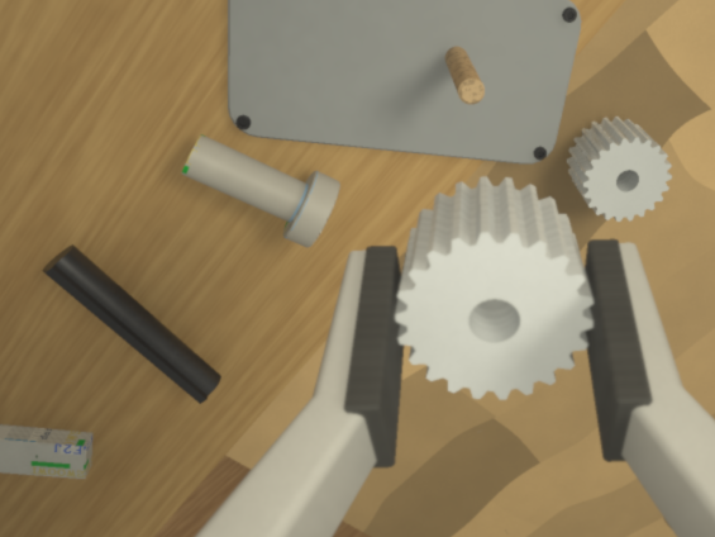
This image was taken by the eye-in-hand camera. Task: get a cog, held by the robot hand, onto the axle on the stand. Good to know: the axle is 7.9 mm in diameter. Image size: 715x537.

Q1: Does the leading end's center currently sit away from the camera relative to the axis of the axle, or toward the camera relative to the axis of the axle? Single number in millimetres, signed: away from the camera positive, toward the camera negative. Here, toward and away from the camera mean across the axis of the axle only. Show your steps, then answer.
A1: Leading end at (491, 255), axle at (471, 92)
Gap along the axis ≈ 79.4 mm
Pushed straight on, it lands at (449, 121)
Its miss has a component of 19.1 px away from the camera
Scale that way ≈ 3.28 px/mm
Offset = 19.1 / 3.28 = 5.8 mm
Answer: +5.8

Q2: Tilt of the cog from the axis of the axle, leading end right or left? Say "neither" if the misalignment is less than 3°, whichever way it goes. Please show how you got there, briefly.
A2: Leading end at (491, 255)
20 mm back along its center line: (494, 312)
If it were straight, that would be at (510, 313)
The difference has a component of 14.4 px left
At about 5.94 px/mm, that's 14.4 / 5.94 = 2.4 mm
Its back end leans asin(2.4 / 20) = 7° that way, so its leading end points right
Answer: right

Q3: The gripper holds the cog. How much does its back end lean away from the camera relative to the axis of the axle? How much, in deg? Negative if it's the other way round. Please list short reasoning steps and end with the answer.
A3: Leading end at (491, 255)
20 mm back along its center line: (494, 312)
If it were straight, that would be at (510, 313)
The difference has a component of 6.7 px toward the camera
At about 4.87 px/mm, that's 6.7 / 4.87 = 1.4 mm
Its back end leans asin(1.4 / 20) = 4° that way, so its leading end points away from the camera
Answer: -4

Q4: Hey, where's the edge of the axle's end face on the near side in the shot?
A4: (468, 82)

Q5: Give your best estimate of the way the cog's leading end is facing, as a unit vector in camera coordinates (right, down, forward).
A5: [0.00, -0.44, 0.90]

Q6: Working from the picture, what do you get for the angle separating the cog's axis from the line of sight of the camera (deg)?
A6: 29°

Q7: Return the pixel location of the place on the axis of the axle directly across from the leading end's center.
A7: (526, 213)
